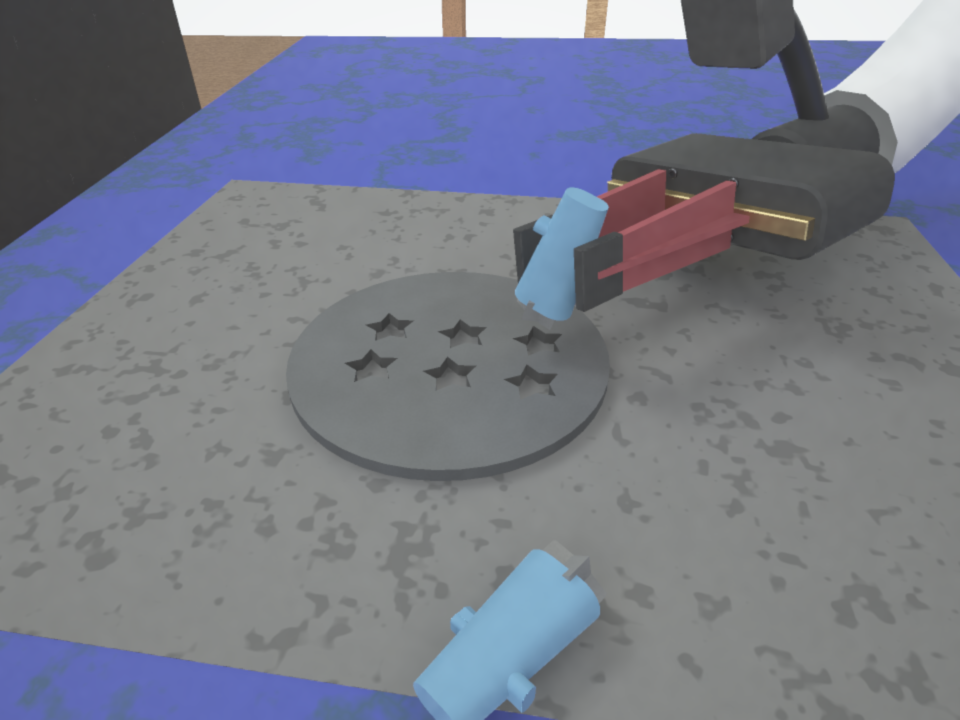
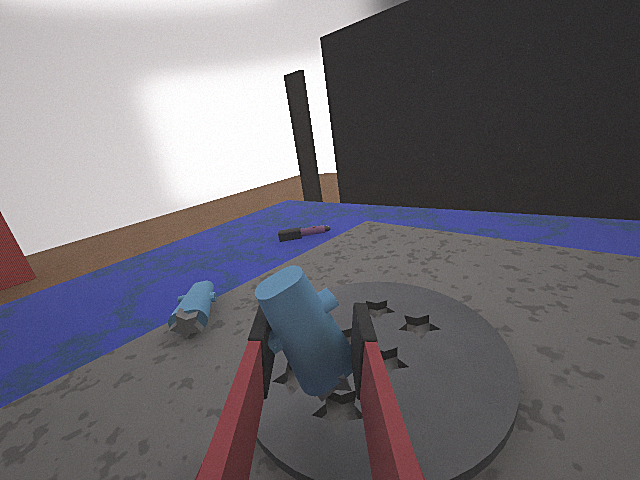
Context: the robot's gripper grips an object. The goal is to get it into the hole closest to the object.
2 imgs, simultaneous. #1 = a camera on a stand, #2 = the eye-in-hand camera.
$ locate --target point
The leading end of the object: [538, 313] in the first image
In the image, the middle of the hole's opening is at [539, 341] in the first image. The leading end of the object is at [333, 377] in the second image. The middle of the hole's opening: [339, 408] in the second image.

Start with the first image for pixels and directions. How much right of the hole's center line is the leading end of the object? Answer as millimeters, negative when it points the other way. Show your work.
Tip at [538, 313], hole at [539, 341]
Gap along the axis ≈ 16.2 mm
Pushed straight in, it lands at [536, 343]
Its miss has a component of 2.7 px left
Scale that way ≈ 2.17 px/mm
Offset = 2.7 / 2.17 = 1.2 mm
Answer: -1.2
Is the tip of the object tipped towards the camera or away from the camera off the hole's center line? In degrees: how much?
away, 2°
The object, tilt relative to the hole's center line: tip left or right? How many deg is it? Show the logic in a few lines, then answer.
Tip at [538, 313]
50 mm back along its center line: [579, 216]
If it were straight, that would be at [544, 208]
The difference has a component of 35.3 px right
At about 2.54 px/mm, that's 35.3 / 2.54 = 13.9 mm
Its upper end leans asin(13.9 / 50) = 16° that way, so its tip points left
Answer: left, 16°
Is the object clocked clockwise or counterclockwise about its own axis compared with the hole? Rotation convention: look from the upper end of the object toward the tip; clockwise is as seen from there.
clockwise
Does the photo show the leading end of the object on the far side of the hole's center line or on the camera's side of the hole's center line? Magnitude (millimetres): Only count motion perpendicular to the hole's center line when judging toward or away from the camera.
camera's side, 1.9 mm
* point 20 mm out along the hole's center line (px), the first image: [541, 304]
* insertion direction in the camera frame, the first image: [0.01, 0.79, 0.61]
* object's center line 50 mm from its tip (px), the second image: [287, 297]
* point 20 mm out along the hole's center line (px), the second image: [333, 374]
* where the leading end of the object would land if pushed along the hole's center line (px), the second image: [337, 404]
